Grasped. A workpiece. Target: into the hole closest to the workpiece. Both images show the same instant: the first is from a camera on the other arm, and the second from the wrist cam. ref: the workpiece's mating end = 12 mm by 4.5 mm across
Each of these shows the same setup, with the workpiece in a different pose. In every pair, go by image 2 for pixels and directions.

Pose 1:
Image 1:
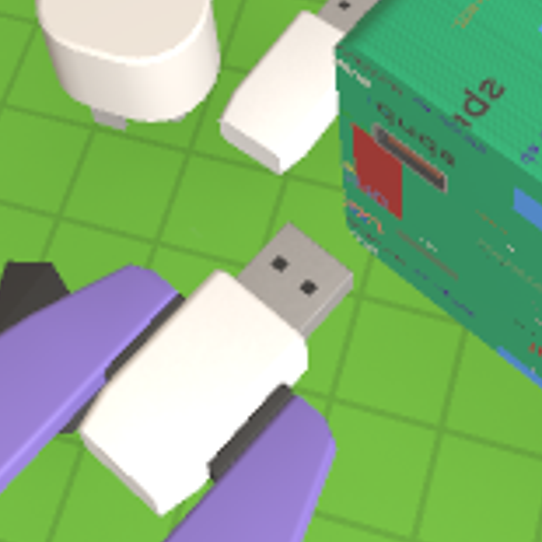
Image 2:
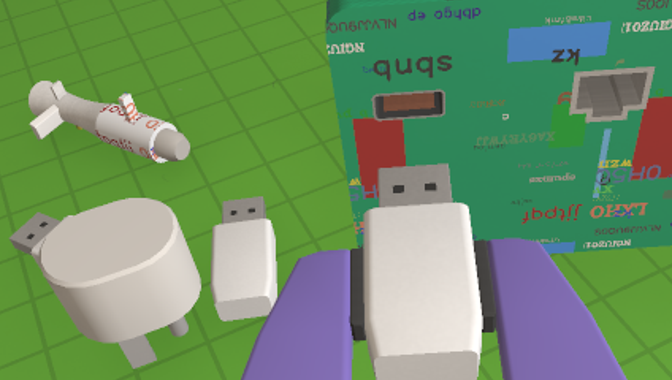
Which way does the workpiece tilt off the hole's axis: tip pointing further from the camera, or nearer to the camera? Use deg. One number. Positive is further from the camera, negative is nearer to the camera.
0
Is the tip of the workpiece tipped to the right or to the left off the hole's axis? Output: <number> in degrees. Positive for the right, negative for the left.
0
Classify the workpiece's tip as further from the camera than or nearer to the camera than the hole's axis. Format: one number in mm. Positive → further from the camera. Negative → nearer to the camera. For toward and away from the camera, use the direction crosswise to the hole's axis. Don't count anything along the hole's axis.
0.0
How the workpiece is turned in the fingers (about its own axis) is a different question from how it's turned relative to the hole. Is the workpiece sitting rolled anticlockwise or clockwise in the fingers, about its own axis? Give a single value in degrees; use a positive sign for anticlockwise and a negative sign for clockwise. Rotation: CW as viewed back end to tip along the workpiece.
0
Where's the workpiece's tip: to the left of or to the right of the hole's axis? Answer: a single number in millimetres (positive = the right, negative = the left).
0.0
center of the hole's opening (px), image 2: [409, 105]
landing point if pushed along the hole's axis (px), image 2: [409, 105]
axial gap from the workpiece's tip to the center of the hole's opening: 19.2 mm

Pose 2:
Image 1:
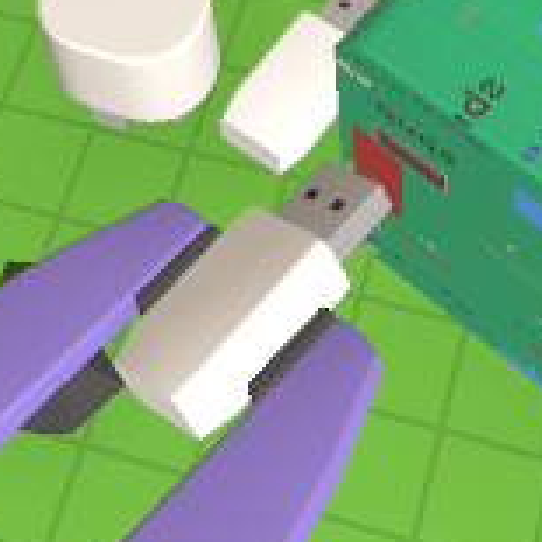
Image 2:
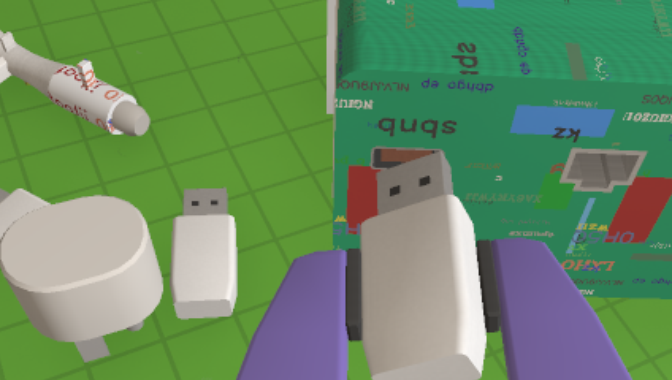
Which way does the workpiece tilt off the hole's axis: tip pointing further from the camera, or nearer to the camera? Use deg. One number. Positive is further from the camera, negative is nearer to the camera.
1
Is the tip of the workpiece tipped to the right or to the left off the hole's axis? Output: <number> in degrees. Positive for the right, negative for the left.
-1
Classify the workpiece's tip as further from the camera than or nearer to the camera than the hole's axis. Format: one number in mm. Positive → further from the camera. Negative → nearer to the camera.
-9.1
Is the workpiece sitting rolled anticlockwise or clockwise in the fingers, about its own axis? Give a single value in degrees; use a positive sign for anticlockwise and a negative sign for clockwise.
20
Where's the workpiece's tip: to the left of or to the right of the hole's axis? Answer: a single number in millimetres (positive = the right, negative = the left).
1.1
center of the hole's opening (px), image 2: [407, 159]
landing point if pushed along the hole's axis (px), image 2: [411, 123]
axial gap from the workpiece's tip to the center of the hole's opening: 11.0 mm

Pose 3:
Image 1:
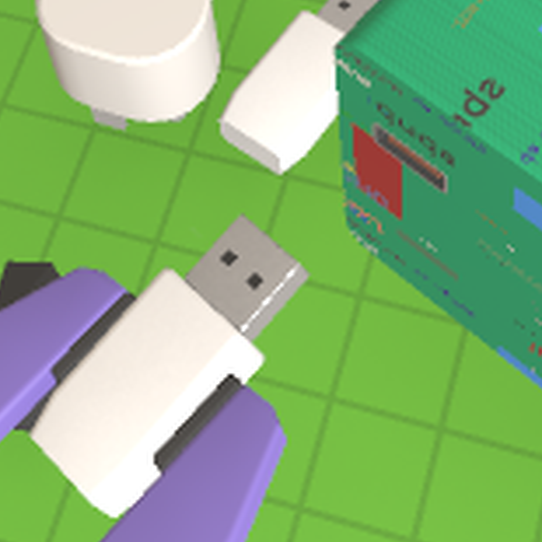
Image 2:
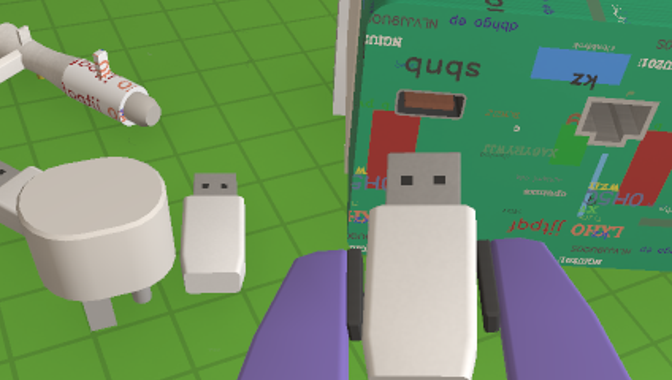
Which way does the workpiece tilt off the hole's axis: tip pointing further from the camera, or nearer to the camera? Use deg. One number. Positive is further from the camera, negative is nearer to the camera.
-12
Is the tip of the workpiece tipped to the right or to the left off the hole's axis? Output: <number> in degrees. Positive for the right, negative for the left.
5
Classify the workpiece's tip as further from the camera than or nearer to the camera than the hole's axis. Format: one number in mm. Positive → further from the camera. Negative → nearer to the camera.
-7.4
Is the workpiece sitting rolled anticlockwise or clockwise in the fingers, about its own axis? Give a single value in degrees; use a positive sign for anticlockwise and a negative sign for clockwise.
0
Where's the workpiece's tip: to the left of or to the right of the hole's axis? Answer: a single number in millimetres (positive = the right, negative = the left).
-1.9
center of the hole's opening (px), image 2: [430, 104]
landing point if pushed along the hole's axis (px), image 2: [417, 73]
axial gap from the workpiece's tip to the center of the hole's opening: 24.4 mm
